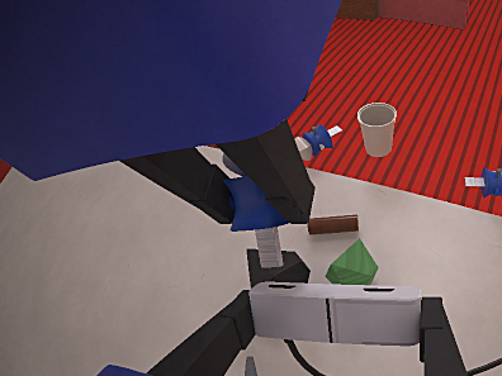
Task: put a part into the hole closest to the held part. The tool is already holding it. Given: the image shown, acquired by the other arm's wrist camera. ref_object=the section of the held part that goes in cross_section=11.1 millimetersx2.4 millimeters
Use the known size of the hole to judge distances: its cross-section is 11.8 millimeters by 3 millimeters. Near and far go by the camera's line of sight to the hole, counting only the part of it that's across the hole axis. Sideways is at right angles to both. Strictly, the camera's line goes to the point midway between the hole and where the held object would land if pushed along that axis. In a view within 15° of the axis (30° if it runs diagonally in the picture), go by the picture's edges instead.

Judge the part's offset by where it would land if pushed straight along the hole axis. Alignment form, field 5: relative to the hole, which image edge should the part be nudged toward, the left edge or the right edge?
Right edge

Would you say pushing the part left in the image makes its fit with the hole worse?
Yes

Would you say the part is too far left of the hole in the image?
Yes

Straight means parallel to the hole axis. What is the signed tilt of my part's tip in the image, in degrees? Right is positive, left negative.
5°

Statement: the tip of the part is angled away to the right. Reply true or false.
true

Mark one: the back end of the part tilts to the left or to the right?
left

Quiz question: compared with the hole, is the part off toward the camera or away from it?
Away from it

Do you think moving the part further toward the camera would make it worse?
No
